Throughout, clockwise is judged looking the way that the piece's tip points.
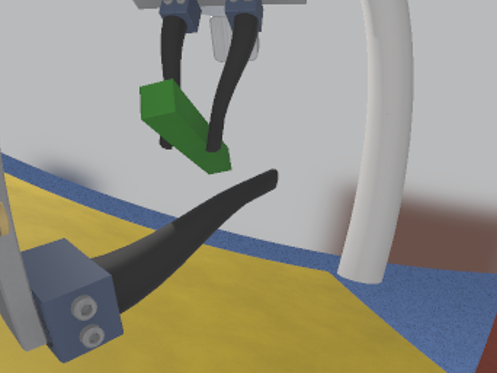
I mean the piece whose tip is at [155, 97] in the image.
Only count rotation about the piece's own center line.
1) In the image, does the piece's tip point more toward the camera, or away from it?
toward
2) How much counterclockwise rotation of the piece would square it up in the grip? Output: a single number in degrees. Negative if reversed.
15.3
